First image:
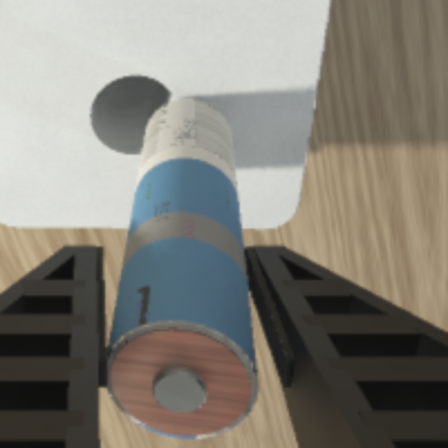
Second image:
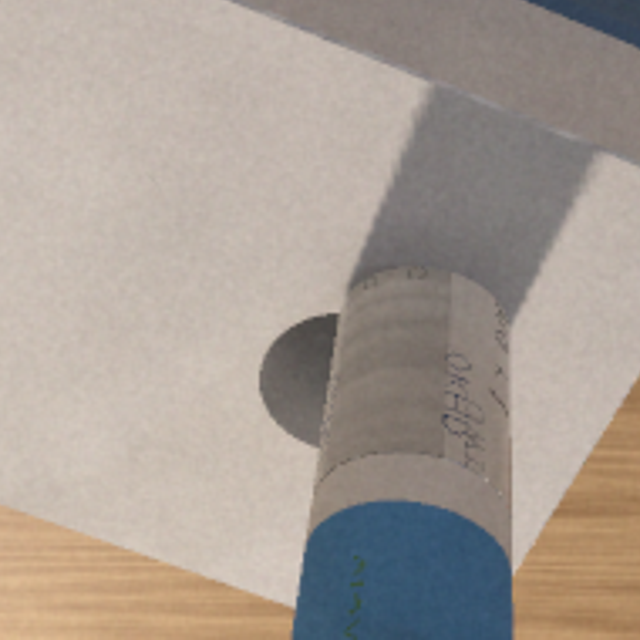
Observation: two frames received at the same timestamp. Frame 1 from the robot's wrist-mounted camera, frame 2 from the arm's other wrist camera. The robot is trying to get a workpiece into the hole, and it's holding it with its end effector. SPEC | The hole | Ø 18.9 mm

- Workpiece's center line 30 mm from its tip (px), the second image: (403, 618)
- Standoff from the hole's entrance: 1.5 mm

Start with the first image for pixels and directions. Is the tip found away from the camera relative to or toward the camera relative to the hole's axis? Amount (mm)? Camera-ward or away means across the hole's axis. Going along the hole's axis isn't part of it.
Away, 7.0 mm

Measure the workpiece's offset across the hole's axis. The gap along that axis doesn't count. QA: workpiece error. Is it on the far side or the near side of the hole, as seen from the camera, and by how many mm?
Far side, 7.0 mm
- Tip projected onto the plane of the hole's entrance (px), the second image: (423, 317)
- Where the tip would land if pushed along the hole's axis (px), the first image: (187, 134)
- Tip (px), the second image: (423, 327)
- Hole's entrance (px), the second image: (344, 383)

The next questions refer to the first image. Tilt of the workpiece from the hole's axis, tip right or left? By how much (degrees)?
Right, 9°

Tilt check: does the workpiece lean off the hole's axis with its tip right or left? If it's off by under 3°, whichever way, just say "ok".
Right
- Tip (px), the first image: (188, 137)
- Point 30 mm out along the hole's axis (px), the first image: (145, 194)

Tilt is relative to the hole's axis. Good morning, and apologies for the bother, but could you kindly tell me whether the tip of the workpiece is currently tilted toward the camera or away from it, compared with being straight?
Away

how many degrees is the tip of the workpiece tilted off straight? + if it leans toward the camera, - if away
-3°
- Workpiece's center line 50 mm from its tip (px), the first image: (182, 298)
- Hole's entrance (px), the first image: (134, 115)

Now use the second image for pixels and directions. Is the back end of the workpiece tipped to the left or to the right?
left

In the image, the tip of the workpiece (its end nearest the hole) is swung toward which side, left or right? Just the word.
right
